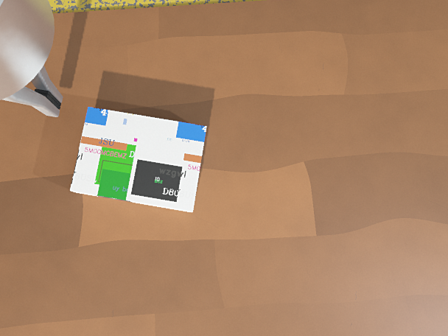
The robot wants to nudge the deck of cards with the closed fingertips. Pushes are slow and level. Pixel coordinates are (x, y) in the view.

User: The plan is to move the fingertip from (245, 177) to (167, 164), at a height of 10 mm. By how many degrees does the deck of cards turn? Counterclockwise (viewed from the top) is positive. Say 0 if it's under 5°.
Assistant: 0
